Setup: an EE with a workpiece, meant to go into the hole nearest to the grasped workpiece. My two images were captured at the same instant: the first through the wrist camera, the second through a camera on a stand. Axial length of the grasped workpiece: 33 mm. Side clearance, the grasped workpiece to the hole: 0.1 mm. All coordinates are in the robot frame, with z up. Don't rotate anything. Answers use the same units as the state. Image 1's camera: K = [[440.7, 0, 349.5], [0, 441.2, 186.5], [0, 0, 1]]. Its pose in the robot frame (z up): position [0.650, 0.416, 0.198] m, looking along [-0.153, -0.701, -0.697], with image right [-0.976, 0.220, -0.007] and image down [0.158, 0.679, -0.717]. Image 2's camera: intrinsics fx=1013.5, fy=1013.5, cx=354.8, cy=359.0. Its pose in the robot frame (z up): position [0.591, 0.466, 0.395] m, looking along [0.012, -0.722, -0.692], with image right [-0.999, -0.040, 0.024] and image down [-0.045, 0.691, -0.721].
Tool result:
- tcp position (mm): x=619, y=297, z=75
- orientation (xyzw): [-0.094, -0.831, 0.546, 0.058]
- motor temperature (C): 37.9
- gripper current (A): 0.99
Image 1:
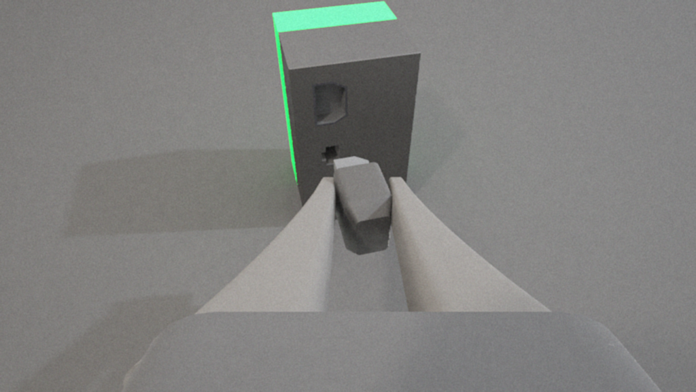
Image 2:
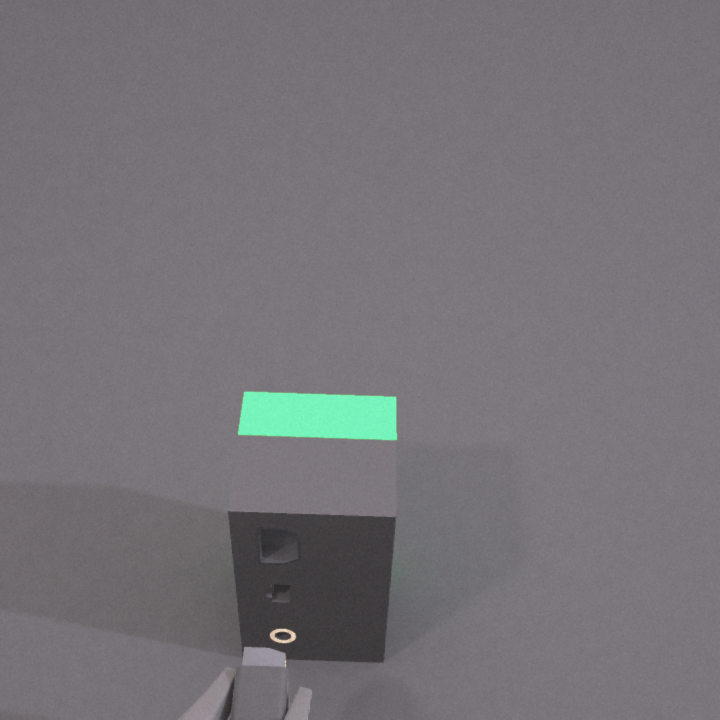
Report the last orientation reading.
[-0.094, -0.831, 0.546, 0.058]
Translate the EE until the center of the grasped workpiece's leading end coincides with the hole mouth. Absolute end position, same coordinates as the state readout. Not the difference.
x=619, y=252, z=81
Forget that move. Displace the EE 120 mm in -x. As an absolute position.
x=499, y=297, z=75
